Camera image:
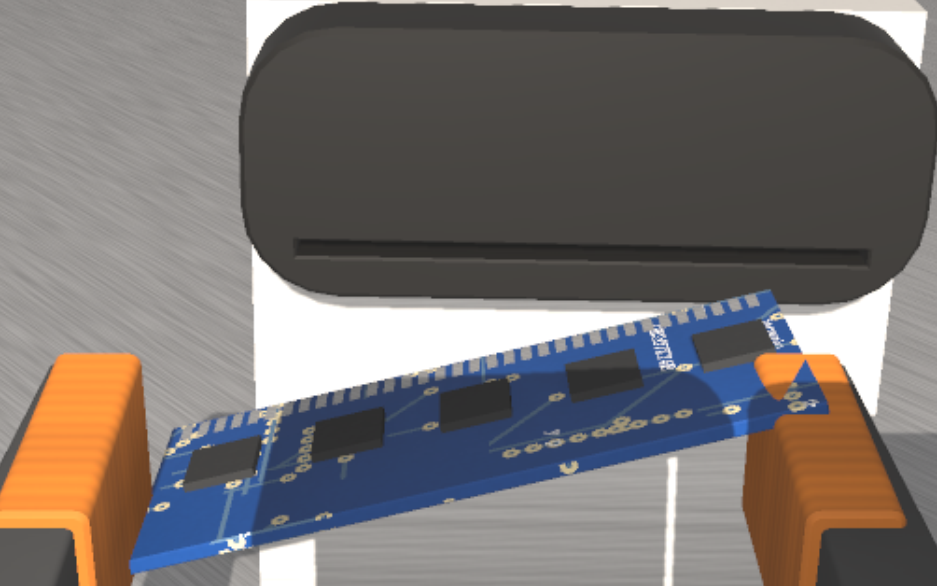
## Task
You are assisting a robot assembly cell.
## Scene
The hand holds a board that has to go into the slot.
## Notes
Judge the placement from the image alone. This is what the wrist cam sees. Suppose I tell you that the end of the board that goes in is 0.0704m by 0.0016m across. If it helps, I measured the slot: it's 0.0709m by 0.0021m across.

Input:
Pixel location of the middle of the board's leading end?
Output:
(469, 365)

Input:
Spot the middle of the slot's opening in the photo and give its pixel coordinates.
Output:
(582, 253)

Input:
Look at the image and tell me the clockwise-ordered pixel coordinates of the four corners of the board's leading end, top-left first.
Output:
(184, 425), (757, 291), (760, 304), (188, 437)

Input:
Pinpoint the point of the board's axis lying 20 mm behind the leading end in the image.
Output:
(471, 441)

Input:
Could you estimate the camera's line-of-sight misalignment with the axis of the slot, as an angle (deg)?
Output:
24

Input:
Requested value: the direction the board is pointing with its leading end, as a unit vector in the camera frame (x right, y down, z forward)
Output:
[0.00, -0.30, 0.95]

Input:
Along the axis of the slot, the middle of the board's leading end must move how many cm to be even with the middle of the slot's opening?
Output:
1.89 cm

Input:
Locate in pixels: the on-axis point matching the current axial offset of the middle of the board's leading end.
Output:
(595, 320)

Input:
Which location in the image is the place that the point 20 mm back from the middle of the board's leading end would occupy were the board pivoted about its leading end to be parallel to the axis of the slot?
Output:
(471, 453)

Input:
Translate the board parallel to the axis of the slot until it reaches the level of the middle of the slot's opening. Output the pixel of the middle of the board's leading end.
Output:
(467, 296)

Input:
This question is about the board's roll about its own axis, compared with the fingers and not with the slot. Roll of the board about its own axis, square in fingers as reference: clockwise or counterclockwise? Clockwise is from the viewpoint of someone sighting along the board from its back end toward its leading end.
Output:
Counterclockwise

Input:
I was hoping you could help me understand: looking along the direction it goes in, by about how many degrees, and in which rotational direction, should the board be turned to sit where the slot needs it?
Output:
15° clockwise

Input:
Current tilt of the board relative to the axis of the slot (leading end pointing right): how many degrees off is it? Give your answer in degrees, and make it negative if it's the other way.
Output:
0

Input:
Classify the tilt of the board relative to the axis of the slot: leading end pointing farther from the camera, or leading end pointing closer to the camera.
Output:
Farther

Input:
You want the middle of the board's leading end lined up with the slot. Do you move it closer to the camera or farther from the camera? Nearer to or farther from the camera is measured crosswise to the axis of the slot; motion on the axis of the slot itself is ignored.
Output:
Closer

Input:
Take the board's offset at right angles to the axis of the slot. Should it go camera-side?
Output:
Yes.

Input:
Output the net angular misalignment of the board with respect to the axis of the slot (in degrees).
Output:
4
